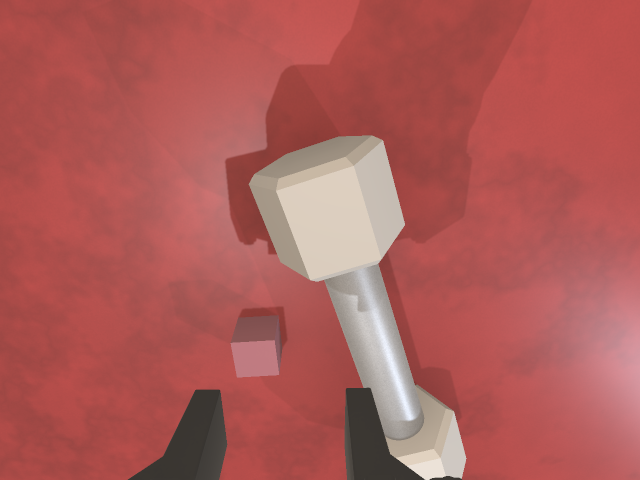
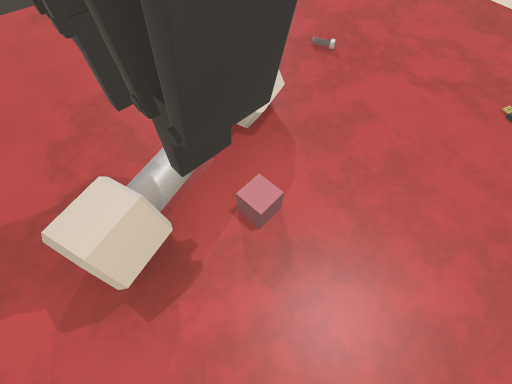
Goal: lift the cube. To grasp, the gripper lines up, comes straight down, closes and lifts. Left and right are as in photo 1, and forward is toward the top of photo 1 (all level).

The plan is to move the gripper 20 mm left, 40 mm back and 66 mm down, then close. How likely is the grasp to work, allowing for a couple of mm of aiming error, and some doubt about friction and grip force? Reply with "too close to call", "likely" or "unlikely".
too close to call

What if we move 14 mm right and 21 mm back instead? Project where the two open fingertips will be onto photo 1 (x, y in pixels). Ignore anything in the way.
(275, 467) and (388, 466)

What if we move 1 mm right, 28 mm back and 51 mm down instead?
(256, 373) and (338, 373)

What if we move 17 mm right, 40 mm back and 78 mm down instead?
(295, 355) and (365, 354)

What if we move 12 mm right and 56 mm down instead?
(280, 313) and (365, 312)

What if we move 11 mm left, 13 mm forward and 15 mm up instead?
(163, 425) and (306, 424)

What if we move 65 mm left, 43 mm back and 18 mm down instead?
(70, 468) and (166, 467)
